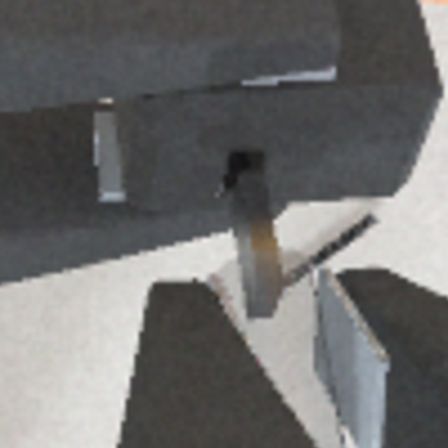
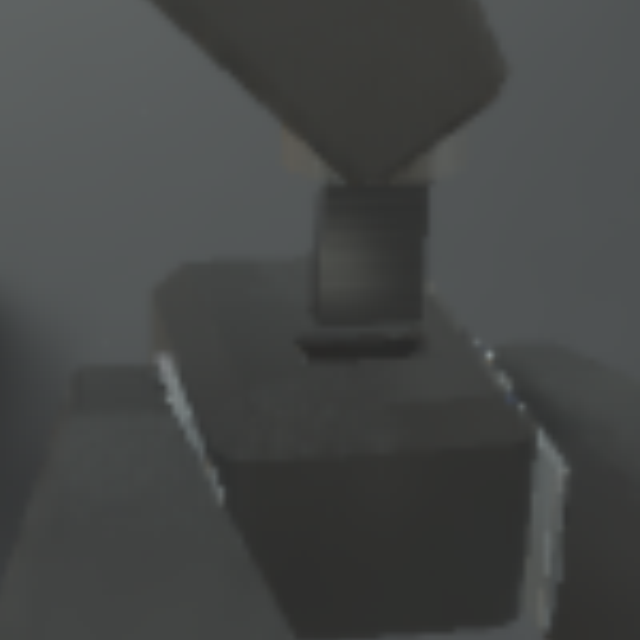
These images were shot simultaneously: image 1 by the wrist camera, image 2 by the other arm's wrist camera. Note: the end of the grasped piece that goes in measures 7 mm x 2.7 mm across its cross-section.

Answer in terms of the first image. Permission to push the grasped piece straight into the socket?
Yes. It's lined up and straight, so guide it straight in.
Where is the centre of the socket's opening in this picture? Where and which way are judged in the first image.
(243, 173)
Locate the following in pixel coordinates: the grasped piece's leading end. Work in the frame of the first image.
(246, 188)
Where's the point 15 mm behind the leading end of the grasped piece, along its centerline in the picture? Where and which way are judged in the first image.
(266, 309)
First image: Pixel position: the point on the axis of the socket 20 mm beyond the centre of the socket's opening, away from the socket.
(270, 334)
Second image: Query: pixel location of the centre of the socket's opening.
(364, 346)
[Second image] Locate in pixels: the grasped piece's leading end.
(364, 318)
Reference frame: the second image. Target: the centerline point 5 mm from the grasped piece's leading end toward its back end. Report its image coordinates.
(369, 248)
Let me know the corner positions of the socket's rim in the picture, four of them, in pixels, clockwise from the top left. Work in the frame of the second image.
(299, 339), (416, 333), (430, 353), (311, 360)
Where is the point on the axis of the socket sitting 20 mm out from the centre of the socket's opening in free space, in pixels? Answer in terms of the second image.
(381, 62)
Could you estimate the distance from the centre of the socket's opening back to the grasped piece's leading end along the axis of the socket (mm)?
2
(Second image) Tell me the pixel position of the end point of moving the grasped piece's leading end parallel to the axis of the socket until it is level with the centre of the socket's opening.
(362, 346)
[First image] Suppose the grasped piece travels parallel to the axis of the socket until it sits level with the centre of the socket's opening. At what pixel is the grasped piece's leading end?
(244, 172)
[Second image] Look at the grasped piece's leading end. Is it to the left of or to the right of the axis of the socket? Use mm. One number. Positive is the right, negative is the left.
0
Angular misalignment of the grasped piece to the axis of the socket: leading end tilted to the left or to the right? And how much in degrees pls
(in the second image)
0°
